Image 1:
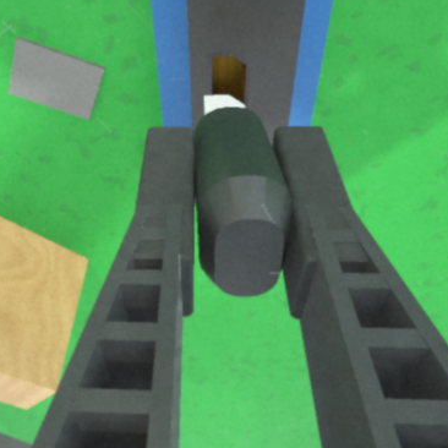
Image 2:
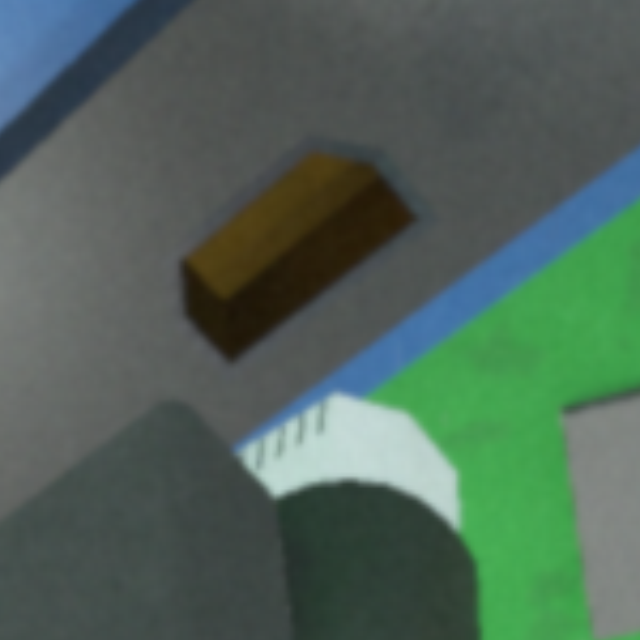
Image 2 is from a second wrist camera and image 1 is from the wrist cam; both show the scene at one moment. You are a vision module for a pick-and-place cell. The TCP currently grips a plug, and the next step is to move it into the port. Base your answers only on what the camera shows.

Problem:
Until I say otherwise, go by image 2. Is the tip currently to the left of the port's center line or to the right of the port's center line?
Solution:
Left

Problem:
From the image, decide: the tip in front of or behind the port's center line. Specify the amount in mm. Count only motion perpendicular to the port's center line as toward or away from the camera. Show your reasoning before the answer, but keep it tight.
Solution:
Image 2: tip at (297, 488), port at (283, 252)
Image 1: tip at (223, 130), port at (228, 85)
Let g be the gap along the axis, d the offset away from image 2's camera, and s the offset to the right in image 2
s ≈ -1.7 mm
In image 2 it looks 15.7 mm out along the axis: 0.43 g + 0.9 d + 0.01 s = 15.7
In image 1 it looks 10.9 mm out along the axis: 0.51 g - 0.5 d + 0.7 s = 10.9
Solving: g = 27.8 mm, d = 4.2 mm
=> Behind, 4.2 mm
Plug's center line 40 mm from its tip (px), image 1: (243, 236)
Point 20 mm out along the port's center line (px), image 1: (232, 123)
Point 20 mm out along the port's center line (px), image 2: (304, 373)
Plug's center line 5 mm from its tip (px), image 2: (292, 534)
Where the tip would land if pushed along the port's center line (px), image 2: (269, 302)
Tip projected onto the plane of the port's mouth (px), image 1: (219, 75)

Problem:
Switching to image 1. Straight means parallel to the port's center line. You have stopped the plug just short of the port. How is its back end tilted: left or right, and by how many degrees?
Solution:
Right, 3°

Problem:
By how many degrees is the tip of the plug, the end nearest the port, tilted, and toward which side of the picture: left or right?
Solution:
3° to the left
